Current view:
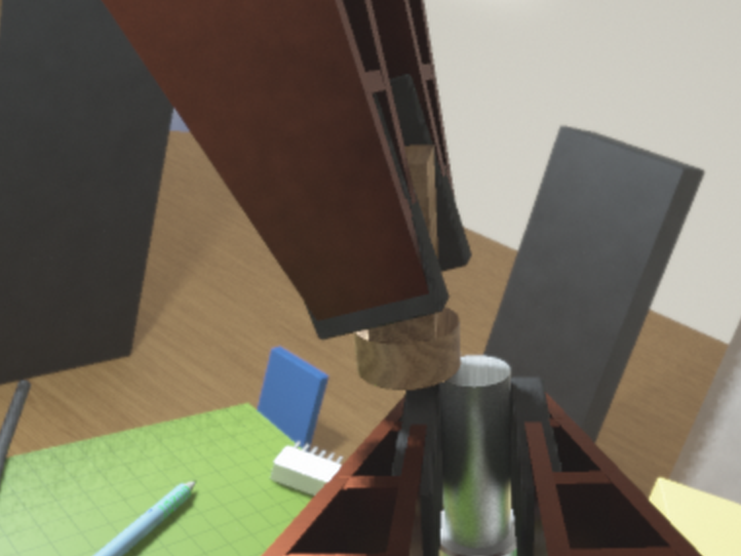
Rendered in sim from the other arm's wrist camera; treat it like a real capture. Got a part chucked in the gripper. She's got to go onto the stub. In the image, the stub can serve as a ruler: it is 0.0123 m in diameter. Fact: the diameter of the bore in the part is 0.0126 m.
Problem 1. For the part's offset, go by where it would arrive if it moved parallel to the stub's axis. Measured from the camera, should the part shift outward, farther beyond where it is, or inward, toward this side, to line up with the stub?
Inward
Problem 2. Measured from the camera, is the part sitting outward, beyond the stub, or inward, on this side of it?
Outward
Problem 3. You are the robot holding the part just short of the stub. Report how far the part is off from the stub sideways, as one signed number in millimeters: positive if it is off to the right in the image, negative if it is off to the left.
-11.3 mm
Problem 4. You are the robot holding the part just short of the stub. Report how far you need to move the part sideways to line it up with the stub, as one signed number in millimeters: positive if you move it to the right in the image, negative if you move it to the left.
+11.3 mm
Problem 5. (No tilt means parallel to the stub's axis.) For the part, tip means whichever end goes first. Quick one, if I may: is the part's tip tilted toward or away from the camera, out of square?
Away
